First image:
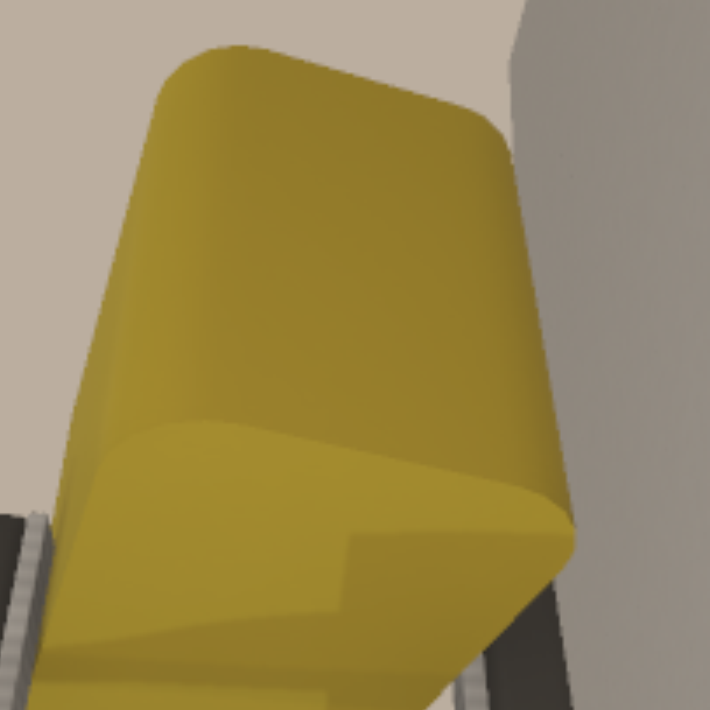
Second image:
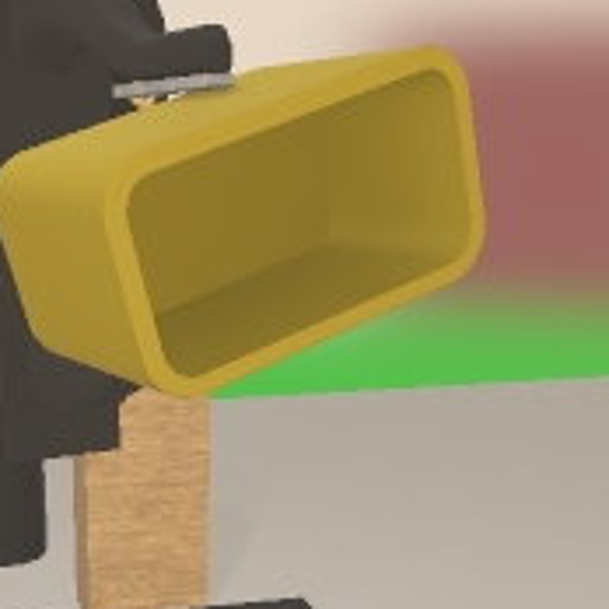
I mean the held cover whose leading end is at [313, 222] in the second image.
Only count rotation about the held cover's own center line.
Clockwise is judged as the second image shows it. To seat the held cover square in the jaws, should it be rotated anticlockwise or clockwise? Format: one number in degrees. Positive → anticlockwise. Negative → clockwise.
-16

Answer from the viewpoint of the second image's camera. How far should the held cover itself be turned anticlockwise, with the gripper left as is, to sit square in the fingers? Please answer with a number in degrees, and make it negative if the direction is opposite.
-16

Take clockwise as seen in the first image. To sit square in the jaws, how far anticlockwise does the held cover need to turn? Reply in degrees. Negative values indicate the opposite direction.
16

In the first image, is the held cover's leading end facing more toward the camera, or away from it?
away
